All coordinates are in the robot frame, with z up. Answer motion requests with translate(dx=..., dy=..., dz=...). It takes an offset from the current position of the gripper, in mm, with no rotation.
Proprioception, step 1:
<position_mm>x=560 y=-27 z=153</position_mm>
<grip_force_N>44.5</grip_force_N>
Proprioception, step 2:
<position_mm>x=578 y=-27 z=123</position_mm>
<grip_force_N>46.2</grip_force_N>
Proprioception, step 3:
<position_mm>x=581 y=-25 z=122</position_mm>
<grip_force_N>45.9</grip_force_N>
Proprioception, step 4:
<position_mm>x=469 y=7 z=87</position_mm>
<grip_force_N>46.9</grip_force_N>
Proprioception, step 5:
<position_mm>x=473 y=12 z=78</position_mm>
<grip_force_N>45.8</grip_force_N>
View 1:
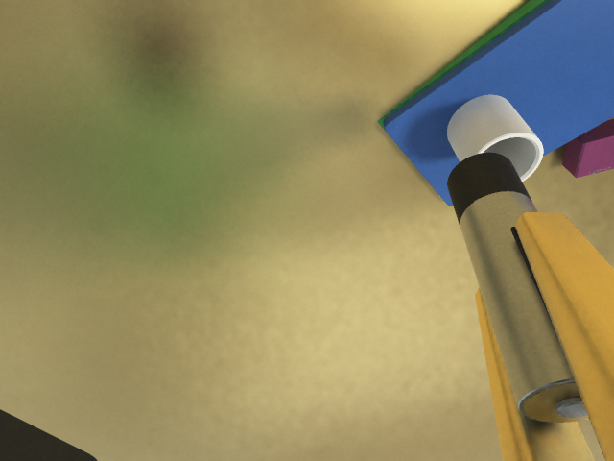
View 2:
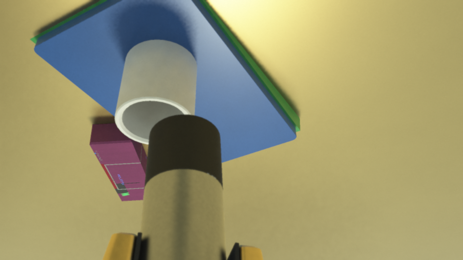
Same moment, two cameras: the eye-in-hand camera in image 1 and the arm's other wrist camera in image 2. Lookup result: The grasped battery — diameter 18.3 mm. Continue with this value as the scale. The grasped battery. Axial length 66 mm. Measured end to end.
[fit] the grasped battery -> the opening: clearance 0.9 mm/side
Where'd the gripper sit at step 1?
x=560 y=-27 z=153

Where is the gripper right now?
x=473 y=12 z=78
